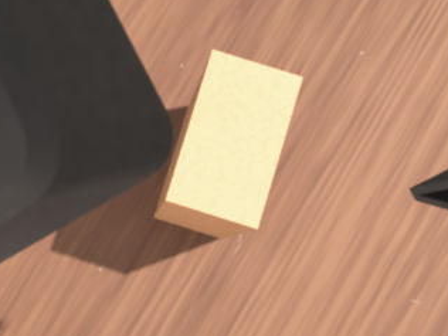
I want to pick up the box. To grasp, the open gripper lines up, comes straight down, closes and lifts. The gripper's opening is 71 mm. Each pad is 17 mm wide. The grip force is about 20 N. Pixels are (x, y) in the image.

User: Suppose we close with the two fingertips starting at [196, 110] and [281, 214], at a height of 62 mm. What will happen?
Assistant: A finger hits the box on the way in.
